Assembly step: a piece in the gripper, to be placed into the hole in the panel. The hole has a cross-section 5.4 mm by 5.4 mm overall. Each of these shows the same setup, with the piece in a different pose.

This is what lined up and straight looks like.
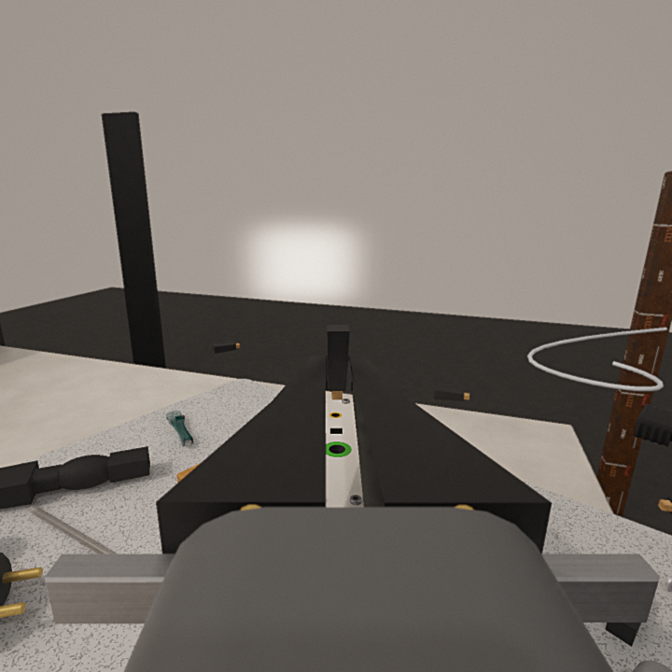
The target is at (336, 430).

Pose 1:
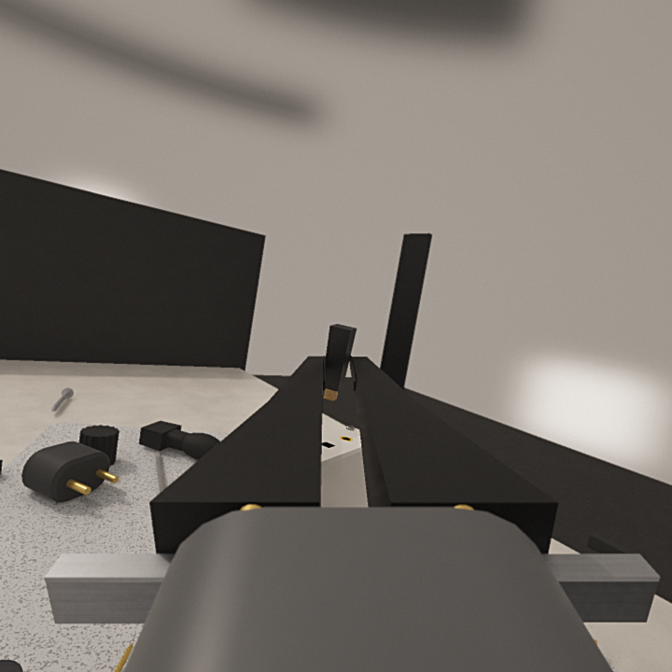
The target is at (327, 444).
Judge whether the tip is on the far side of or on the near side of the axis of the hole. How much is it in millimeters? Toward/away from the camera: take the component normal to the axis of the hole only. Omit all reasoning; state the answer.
2 mm to the far side
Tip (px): (330, 398)
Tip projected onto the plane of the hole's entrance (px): (322, 442)
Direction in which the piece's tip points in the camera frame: [-0.18, 0.97, 0.16]
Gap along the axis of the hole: 20 mm

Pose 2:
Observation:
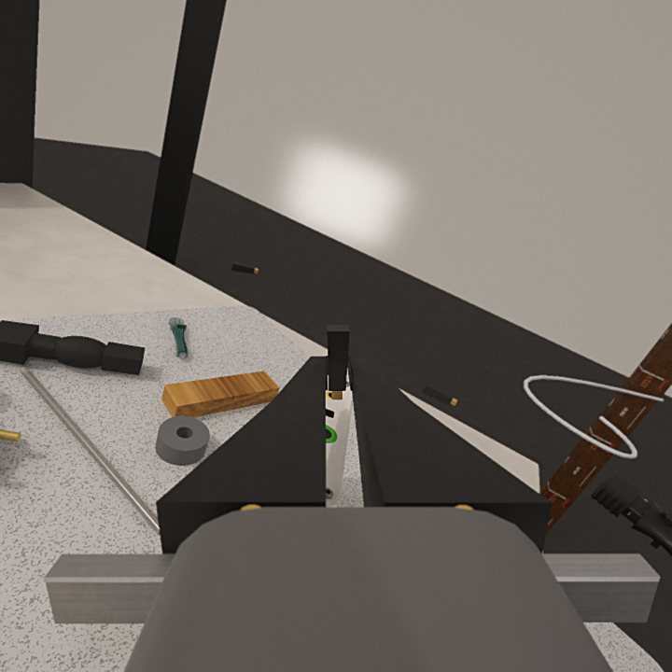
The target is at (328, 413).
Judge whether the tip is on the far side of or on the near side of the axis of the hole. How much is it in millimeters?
4 mm to the near side
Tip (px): (336, 397)
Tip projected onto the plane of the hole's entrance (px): (327, 418)
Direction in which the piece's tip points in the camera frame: [-0.01, 0.96, 0.29]
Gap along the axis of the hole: 12 mm

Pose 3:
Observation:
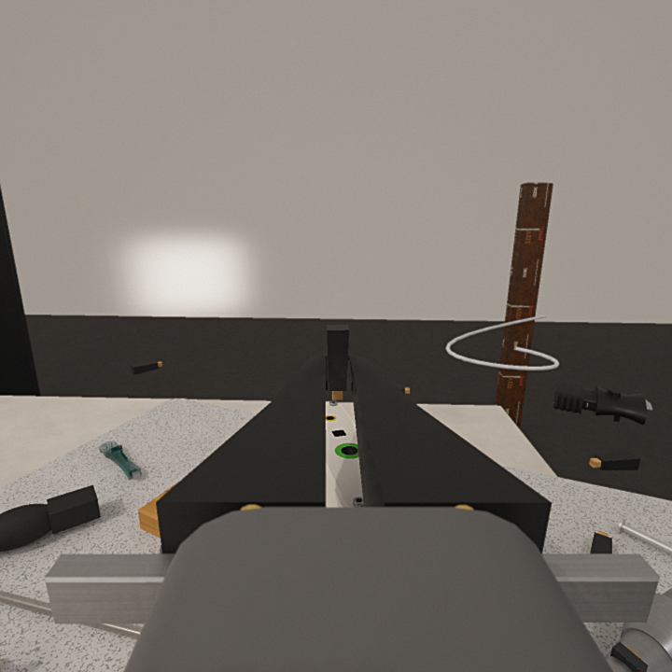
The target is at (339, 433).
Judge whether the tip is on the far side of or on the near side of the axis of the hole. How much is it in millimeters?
3 mm to the far side
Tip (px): (337, 398)
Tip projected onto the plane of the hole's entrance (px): (337, 430)
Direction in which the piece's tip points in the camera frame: [0.00, 0.97, 0.25]
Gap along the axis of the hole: 16 mm

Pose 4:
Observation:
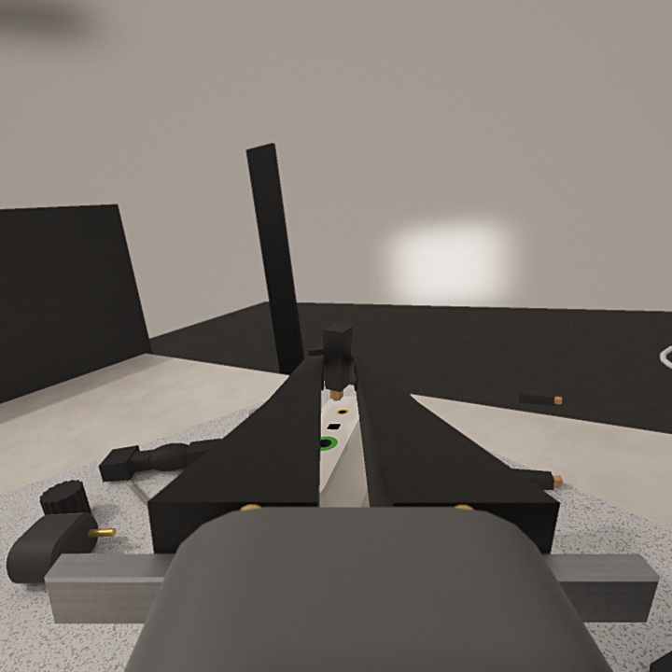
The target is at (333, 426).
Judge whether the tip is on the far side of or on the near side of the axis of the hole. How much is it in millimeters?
5 mm to the near side
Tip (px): (336, 397)
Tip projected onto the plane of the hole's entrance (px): (340, 431)
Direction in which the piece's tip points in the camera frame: [-0.01, 0.96, 0.29]
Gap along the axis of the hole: 17 mm
